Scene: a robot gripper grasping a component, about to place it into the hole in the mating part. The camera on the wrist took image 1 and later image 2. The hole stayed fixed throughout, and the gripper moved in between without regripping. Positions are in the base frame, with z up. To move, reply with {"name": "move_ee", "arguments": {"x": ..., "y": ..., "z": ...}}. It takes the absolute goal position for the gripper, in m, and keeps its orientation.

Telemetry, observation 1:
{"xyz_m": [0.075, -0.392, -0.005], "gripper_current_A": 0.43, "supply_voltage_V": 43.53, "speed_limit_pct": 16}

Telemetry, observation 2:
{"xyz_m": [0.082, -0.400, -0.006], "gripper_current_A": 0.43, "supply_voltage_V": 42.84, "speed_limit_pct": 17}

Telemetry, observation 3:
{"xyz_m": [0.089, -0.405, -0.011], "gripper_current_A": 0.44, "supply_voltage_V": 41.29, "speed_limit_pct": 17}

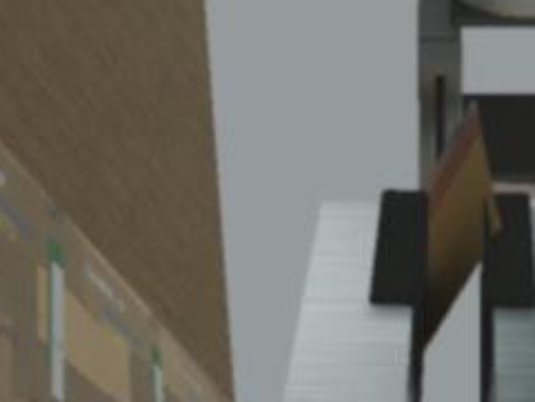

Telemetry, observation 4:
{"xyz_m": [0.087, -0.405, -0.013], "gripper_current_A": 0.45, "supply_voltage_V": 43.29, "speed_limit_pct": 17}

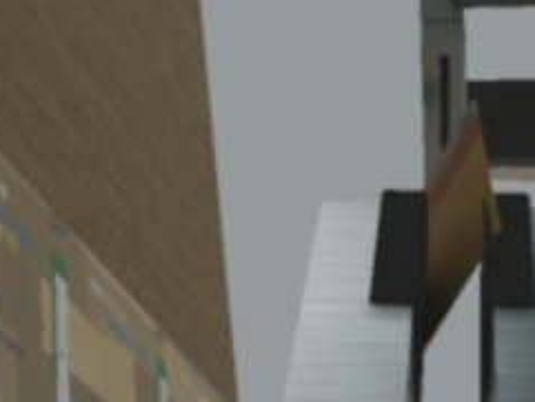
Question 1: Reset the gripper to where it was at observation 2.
{"name": "move_ee", "arguments": {"x": 0.082, "y": -0.400, "z": -0.006}}
